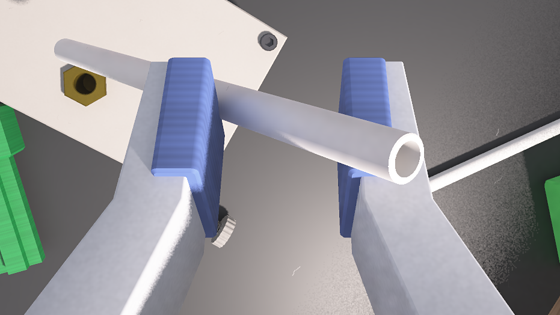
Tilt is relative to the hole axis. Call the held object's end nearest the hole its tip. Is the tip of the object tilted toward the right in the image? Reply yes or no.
no
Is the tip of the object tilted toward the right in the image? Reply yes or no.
no
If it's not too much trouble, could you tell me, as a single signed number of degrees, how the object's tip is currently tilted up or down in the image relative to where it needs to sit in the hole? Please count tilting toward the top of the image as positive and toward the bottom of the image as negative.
+7.6°
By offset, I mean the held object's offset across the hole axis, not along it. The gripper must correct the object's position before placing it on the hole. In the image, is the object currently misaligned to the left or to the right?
To the left
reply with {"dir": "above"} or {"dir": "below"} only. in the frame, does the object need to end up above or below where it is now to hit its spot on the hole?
{"dir": "below"}
